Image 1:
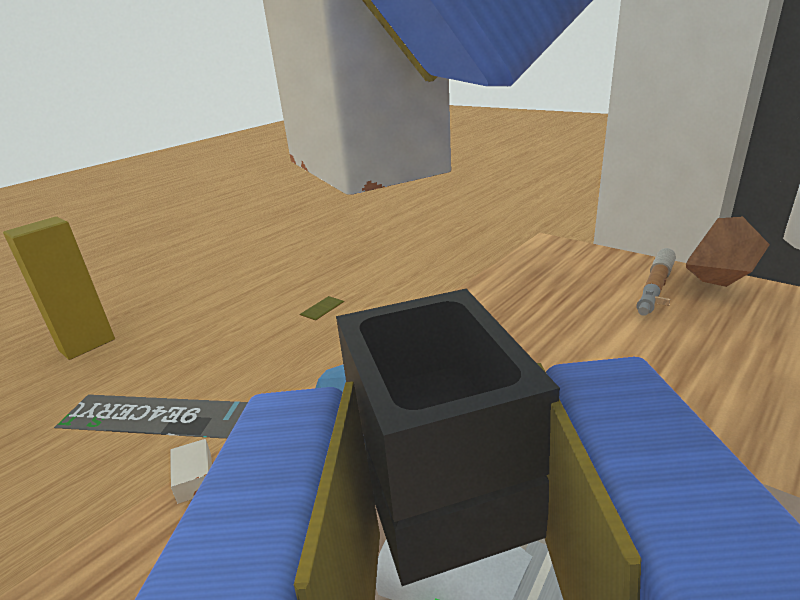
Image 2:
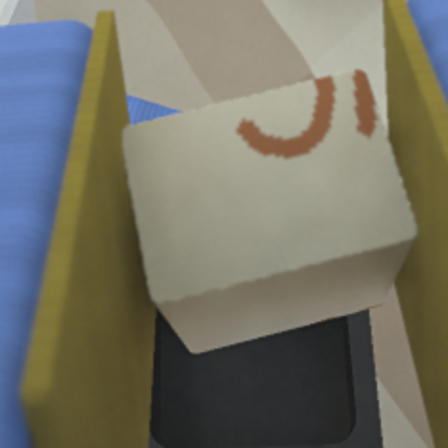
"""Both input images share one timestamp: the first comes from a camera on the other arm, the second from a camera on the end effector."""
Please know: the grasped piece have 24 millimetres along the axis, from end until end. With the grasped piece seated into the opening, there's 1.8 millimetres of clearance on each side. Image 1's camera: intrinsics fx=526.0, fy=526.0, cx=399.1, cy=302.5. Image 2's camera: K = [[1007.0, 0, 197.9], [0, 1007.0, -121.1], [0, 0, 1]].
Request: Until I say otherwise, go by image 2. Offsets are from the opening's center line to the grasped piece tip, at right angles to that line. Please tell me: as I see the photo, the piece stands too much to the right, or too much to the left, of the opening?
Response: Too much to the right
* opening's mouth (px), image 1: [433, 347]
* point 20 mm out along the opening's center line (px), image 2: [239, 332]
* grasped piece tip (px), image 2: [271, 259]
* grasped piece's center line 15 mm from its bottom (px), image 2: [266, 214]
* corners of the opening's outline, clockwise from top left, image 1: [355, 320], [457, 298], [529, 380], [399, 415]
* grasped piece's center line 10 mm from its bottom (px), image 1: [352, 52]
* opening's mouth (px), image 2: [248, 361]

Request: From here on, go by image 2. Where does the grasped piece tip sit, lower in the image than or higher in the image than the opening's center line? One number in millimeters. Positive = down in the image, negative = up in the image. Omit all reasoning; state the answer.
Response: -5.1

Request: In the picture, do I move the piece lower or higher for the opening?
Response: Move it lower in the picture.
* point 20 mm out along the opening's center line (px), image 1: [424, 173]
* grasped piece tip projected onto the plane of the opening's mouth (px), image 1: [384, 344]
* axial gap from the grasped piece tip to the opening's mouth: 20.8 mm
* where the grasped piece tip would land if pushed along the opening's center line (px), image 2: [275, 302]

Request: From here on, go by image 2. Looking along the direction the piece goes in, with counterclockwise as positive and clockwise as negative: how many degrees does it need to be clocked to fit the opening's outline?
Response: -11°

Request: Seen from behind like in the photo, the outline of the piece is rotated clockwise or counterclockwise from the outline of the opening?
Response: counterclockwise
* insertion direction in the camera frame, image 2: [0.08, 0.52, 0.85]
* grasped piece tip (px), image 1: [365, 165]

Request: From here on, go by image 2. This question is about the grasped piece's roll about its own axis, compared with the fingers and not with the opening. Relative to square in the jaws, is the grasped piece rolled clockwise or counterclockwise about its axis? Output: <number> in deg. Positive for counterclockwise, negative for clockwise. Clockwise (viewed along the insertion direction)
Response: +9

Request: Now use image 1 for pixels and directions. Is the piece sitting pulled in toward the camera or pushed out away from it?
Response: Pushed out away from the camera, 1.4 mm.

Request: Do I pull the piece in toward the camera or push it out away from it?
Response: Pull it in toward the camera, 1.4 mm.

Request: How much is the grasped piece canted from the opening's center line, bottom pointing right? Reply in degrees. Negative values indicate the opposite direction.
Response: 0
